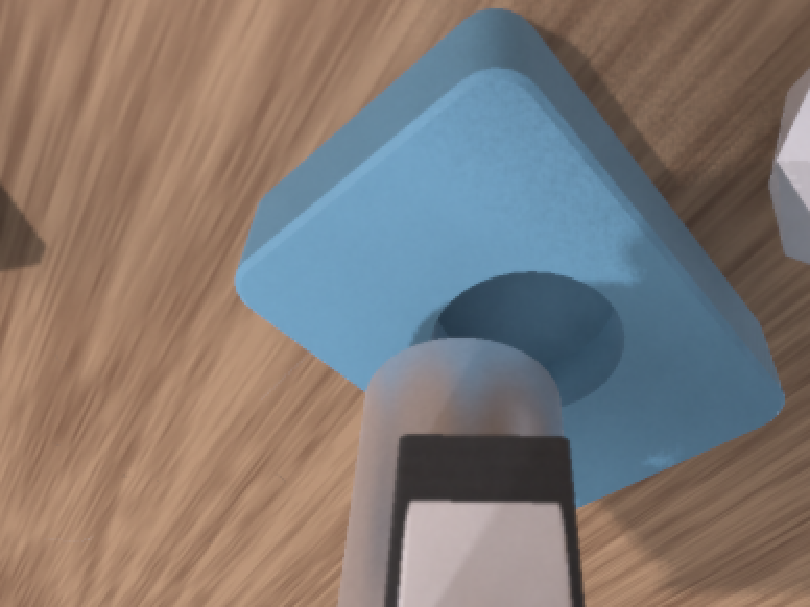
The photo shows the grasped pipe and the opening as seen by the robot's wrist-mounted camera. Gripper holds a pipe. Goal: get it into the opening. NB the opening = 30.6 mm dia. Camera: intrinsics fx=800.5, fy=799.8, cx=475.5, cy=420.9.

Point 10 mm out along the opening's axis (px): [529, 394]
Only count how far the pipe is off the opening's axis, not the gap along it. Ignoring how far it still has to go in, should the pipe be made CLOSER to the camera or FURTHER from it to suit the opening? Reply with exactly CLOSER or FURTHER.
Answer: FURTHER
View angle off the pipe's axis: 48 deg
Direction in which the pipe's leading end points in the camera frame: [0.01, -0.75, 0.66]
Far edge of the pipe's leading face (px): [466, 469]
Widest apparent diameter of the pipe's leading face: 196 px
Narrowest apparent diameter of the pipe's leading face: 131 px
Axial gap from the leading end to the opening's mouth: 0.0138 m
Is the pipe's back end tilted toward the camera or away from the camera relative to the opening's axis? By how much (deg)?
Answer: 0 deg
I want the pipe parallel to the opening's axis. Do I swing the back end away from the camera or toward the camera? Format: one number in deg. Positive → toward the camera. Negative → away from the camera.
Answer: 0
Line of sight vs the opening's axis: 44 deg
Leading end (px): [462, 409]
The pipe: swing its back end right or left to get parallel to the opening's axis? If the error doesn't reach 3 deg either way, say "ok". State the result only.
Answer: ok
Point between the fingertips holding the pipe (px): [480, 541]
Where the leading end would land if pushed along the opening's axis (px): [464, 344]
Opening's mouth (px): [527, 348]
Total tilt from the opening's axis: 0 deg
